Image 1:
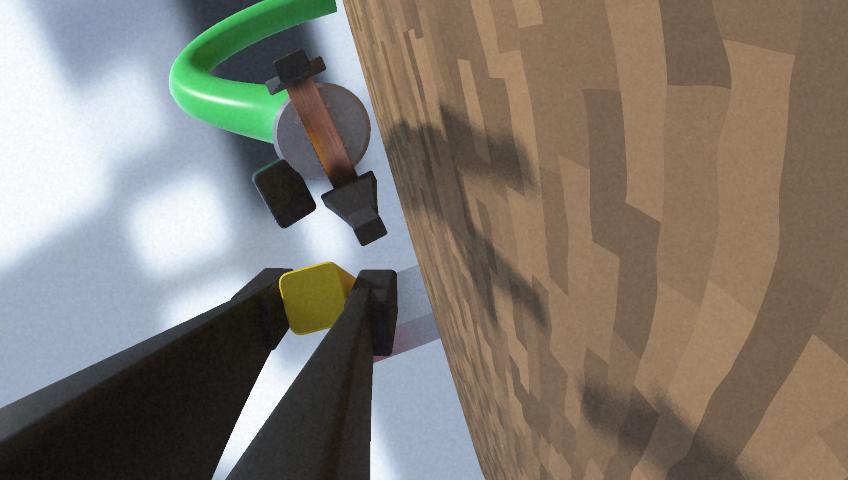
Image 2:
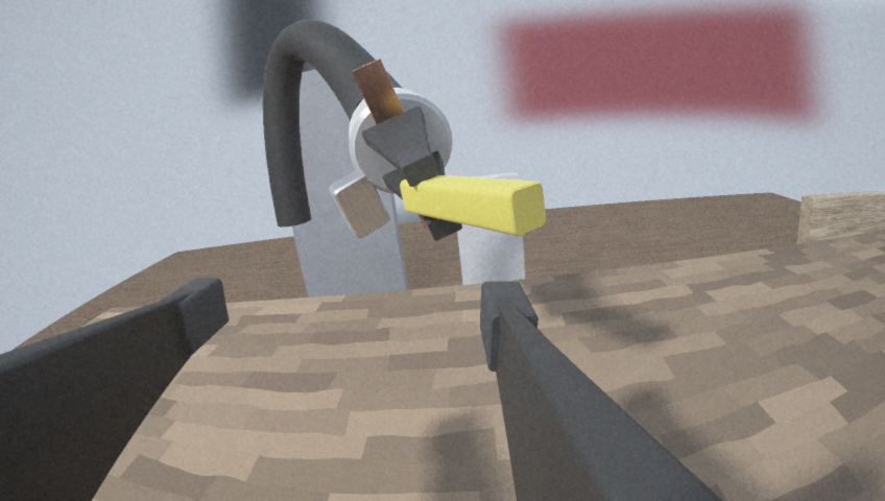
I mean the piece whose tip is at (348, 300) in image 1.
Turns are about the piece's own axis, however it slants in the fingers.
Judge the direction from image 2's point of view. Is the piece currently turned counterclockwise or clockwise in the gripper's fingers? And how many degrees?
16.5° clockwise
